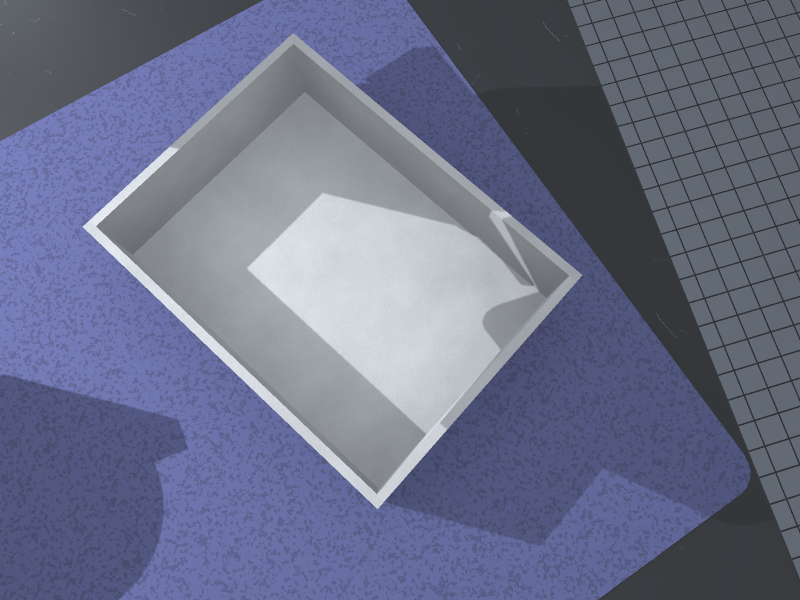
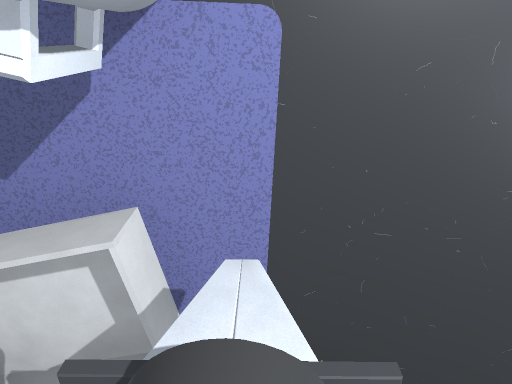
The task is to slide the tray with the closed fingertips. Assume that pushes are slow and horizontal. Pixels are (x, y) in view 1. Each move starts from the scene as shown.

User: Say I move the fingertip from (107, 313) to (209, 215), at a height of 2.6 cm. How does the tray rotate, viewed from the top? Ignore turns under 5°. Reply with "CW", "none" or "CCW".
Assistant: CW

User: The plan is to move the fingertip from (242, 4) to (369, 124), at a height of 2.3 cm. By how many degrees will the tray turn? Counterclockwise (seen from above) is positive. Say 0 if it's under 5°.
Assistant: -20

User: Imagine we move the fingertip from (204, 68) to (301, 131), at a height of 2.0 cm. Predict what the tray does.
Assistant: It slides, and turns clockwise by about 10° (seen from above).
